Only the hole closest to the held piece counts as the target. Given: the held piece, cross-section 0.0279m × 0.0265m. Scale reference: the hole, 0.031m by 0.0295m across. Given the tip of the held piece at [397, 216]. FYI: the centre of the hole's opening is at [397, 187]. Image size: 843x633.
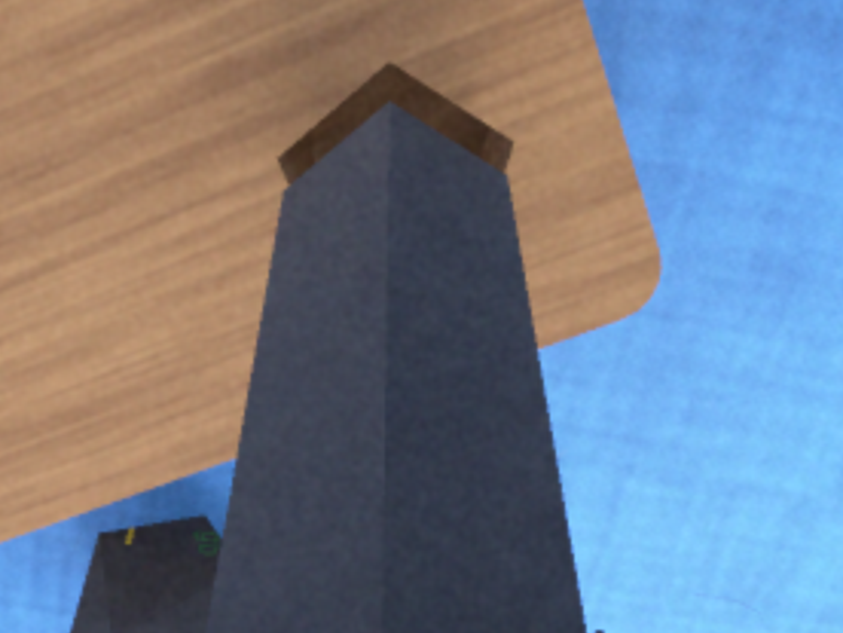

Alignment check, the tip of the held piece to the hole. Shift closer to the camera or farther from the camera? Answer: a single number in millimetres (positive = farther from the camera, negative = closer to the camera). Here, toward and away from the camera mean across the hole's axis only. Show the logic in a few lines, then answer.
Tip at [397, 216], hole at [397, 187]
Gap along the axis ≈ 11.0 mm
Pushed straight in, it lands at [397, 186]
Its miss has a component of 1.9 px closer to the camera
Scale that way ≈ 7.4 px/mm
Offset = 1.9 / 7.4 = 0.3 mm
=> 0.3
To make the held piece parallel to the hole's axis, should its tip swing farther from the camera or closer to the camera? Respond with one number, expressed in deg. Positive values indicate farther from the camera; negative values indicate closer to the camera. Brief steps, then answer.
If it were straight, the held piece would be seen about 21° from end-on
It's seen about 21° from end-on
Its rear end leans 21 - 21 = 0°
=> 0
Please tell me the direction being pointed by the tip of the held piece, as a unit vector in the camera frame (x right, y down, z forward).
[0.01, -0.59, 0.81]
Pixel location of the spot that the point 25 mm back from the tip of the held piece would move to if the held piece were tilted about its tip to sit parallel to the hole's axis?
[398, 299]
